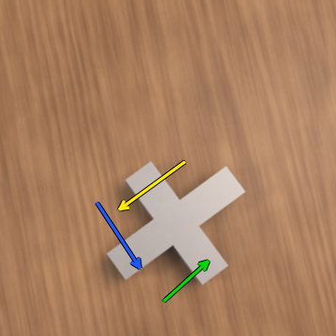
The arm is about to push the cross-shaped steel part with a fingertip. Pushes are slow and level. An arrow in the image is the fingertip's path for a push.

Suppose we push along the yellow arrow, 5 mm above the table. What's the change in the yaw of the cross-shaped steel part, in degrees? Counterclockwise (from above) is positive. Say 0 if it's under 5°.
49

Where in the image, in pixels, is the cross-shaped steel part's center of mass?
(175, 223)

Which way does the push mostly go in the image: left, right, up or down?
left

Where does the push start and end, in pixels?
From (184, 162) to (119, 209)
